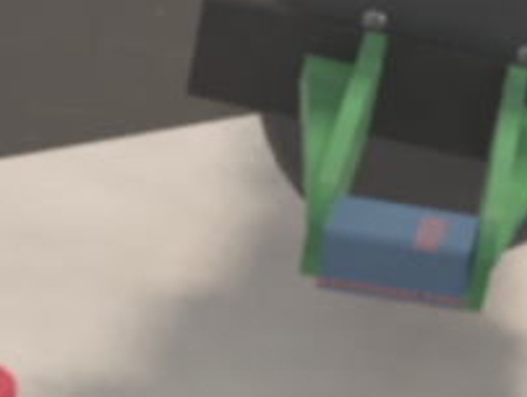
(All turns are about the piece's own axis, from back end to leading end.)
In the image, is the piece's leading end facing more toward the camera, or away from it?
toward
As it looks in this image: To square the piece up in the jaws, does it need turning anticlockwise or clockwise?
clockwise
